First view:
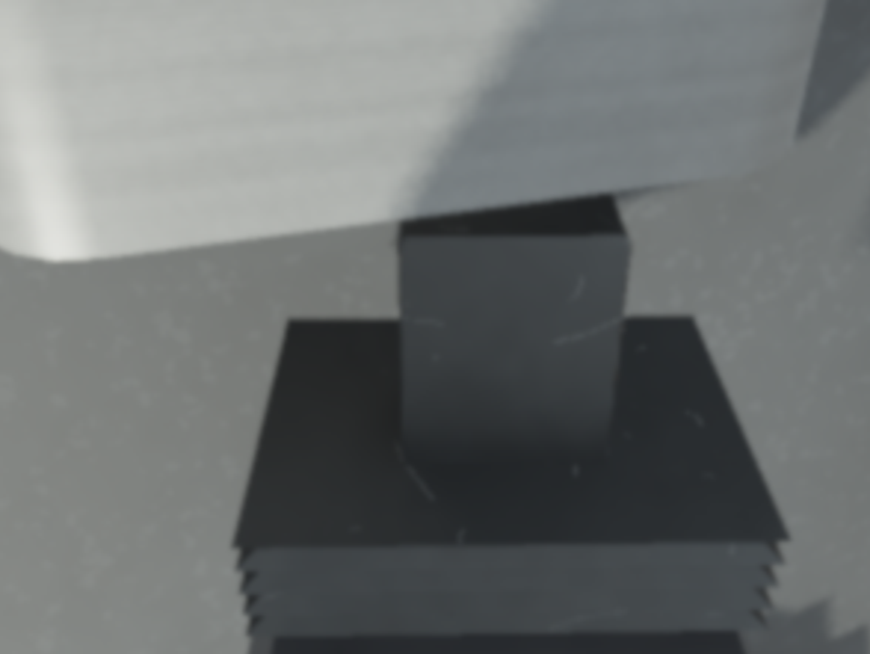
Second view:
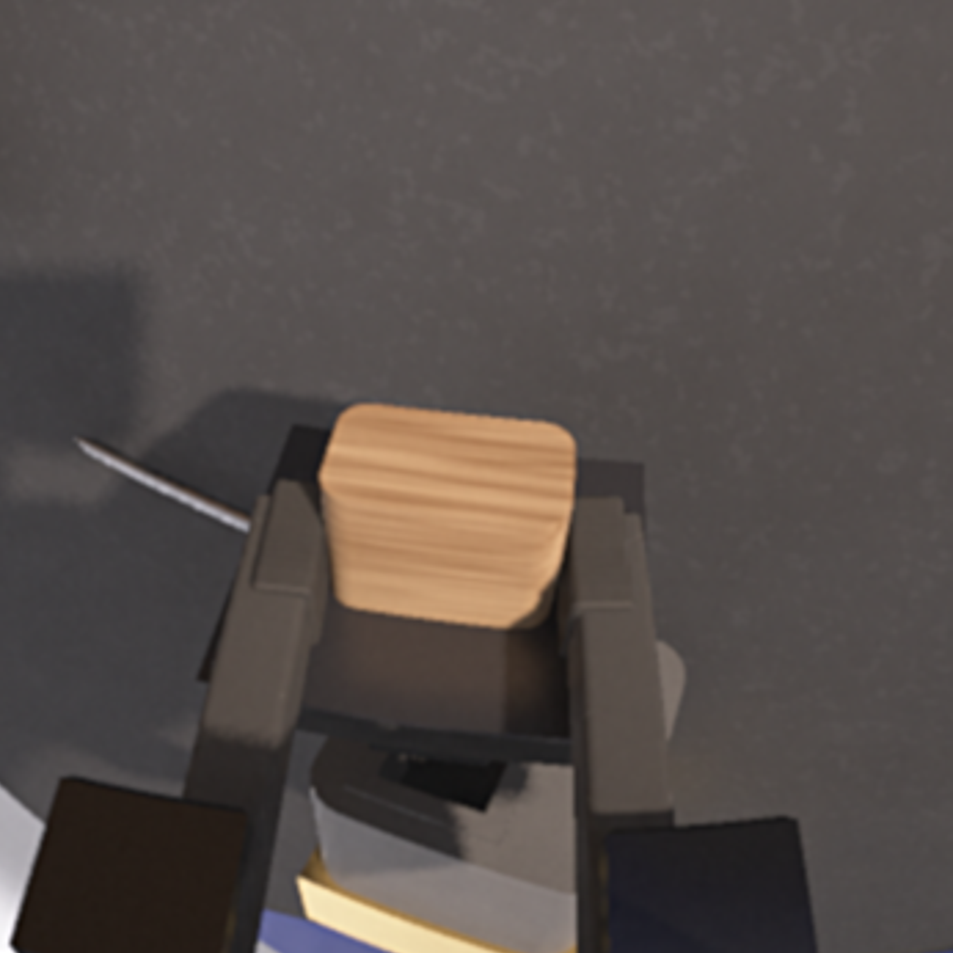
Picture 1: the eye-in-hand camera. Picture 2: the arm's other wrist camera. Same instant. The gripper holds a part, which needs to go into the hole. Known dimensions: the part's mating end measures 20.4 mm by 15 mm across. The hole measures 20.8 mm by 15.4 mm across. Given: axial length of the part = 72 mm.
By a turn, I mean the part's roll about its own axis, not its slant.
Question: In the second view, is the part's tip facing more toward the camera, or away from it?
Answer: Away

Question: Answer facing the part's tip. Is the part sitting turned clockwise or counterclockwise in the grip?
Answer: Counterclockwise
